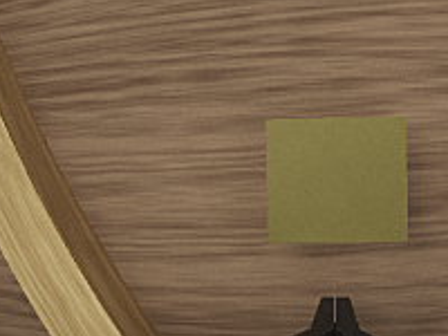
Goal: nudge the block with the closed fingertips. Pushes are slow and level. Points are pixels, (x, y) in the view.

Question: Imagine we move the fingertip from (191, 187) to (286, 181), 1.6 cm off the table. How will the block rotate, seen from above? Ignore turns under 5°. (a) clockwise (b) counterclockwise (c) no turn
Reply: c
